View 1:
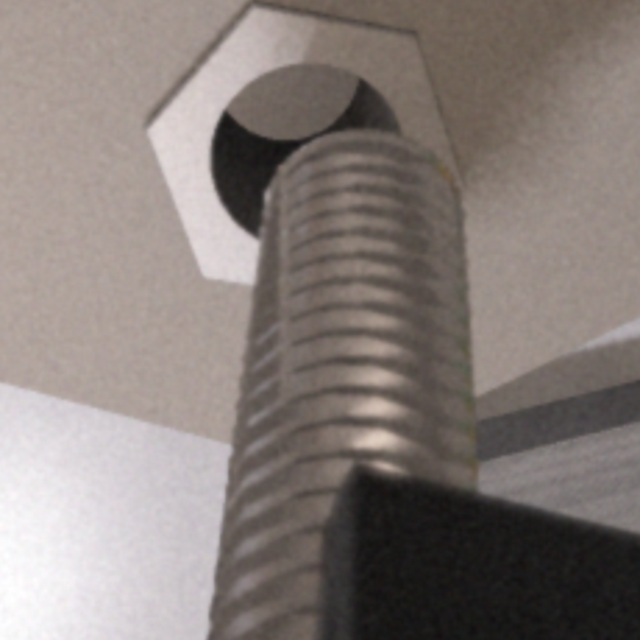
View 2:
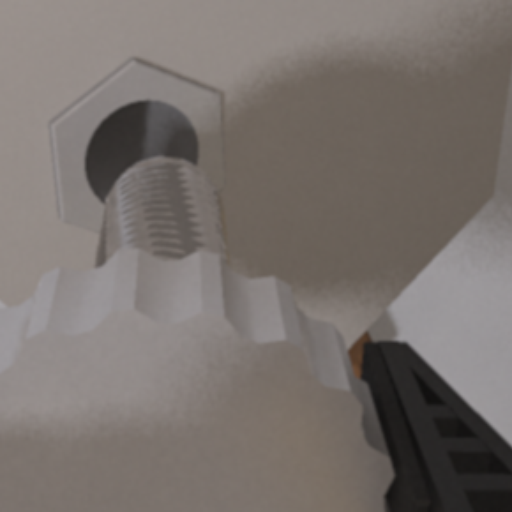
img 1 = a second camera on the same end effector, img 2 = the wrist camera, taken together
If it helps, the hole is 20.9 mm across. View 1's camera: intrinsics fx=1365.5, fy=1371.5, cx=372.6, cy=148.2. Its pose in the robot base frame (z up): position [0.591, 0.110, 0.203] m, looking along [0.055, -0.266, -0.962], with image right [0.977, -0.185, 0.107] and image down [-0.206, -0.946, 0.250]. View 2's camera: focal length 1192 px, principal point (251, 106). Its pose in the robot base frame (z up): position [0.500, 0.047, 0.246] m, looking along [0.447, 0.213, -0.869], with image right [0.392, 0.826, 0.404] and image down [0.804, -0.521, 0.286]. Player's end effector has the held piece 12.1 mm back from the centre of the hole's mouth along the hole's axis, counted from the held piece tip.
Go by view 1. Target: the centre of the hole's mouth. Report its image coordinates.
(308, 159)

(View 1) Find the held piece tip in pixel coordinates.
(364, 207)

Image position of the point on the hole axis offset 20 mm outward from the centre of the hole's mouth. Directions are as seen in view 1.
(321, 215)

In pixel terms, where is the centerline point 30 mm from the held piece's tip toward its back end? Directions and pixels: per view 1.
(356, 428)

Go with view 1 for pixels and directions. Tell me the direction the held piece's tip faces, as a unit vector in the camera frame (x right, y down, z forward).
[0.02, -0.56, 0.83]

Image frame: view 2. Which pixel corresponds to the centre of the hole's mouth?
(142, 157)

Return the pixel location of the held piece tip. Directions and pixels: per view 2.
(164, 211)

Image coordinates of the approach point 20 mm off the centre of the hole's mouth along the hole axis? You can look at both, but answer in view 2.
(183, 198)

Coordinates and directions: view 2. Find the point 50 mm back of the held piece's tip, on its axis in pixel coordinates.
(160, 356)

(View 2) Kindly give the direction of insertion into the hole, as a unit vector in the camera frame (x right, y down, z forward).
[-0.40, -0.29, 0.87]

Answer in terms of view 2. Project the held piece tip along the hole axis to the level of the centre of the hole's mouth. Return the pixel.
(140, 185)

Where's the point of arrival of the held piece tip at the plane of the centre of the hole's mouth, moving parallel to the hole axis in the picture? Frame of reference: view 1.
(353, 174)

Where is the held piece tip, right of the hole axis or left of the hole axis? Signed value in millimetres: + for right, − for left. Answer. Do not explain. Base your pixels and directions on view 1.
4.2

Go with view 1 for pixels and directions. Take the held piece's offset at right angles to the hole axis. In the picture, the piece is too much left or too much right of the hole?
Too much right

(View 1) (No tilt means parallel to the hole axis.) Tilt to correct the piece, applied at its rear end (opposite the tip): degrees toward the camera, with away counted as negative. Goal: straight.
17°

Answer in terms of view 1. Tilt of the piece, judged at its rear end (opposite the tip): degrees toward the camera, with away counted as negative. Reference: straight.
-17°

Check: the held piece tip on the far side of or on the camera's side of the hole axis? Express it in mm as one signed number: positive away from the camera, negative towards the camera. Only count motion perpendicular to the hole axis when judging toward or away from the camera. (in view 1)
3.0

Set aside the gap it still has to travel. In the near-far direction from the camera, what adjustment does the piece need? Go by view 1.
Move it nearer the camera.

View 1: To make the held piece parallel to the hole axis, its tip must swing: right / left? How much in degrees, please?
left, 12°
